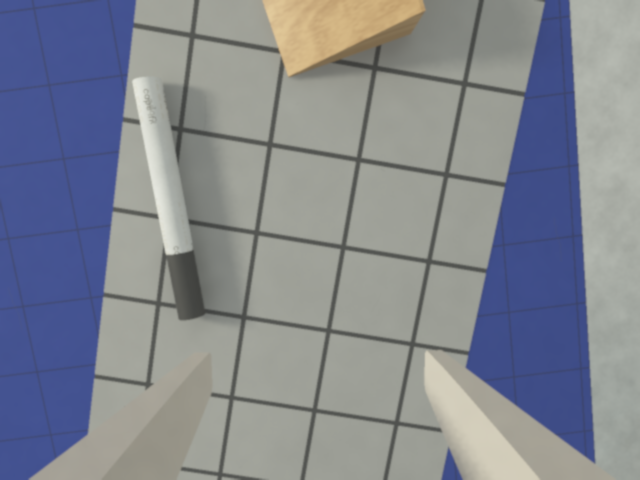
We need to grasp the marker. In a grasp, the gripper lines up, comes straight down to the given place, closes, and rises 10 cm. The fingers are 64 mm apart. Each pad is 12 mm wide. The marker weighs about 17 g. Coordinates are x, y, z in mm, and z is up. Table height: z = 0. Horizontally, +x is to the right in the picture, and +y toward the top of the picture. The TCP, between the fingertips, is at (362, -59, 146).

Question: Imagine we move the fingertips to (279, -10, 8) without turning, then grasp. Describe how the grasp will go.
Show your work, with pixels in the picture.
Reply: Open fingertips: (121, 195) and (230, 194)
Their height above the table: 8 mm
Way in: clear.
The fingers overlap it by 8 mm from their tips.
Width at the pads: 16 mm
Once gripped, the pads press on it about 5° from head-on.
Weight: about 17 g
Center of mass: (170, 202), 5 mm horizontally from the middle of where it's gripped
The pads can hold that.
Answer: It's held firmly, and lifts cleanly.

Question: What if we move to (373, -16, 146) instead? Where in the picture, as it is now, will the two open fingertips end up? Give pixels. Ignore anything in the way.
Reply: (245, 226) and (467, 224)

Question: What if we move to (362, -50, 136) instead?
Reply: (218, 330) and (418, 328)
